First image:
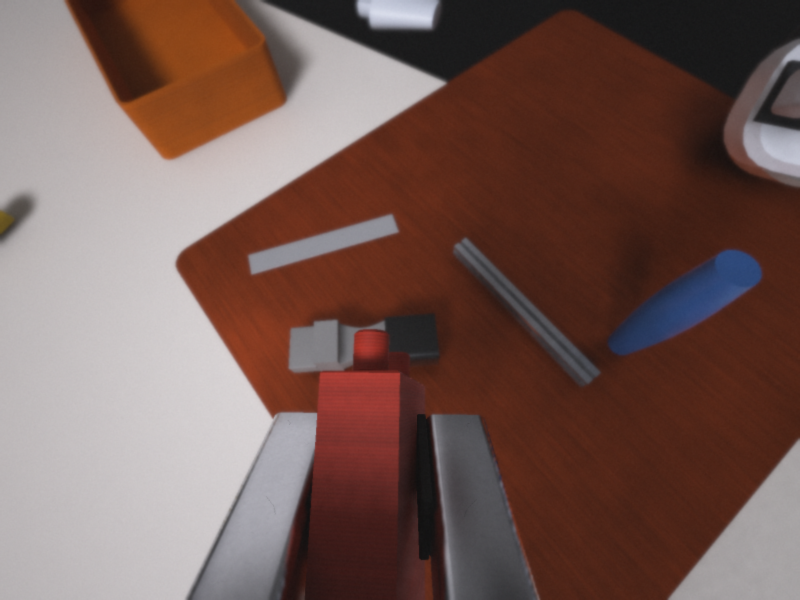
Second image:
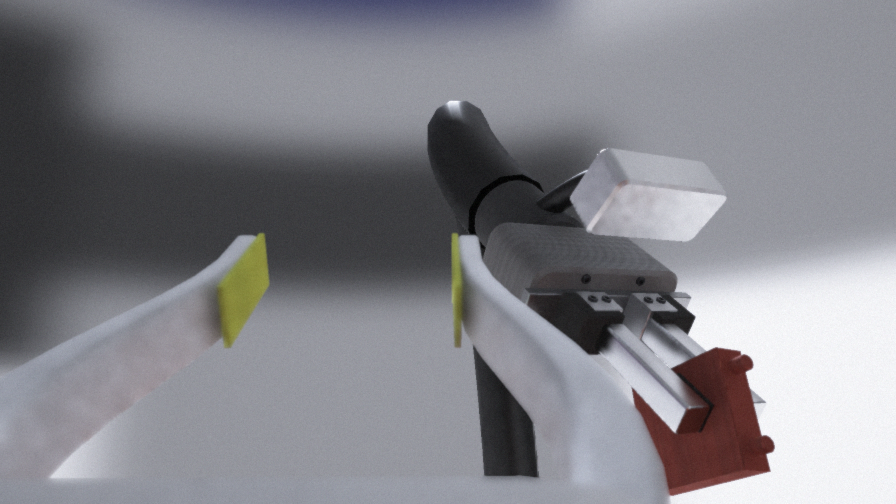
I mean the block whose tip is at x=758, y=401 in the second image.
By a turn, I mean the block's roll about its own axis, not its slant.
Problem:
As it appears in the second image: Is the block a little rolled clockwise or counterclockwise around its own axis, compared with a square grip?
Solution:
clockwise

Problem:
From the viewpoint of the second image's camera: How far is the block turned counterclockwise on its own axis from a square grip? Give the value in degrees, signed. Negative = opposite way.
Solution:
-8.0

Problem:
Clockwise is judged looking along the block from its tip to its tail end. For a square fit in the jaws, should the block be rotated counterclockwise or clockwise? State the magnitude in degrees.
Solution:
counterclockwise, 8.0 deg

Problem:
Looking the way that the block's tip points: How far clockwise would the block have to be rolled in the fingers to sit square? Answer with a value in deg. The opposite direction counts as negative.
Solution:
8.0
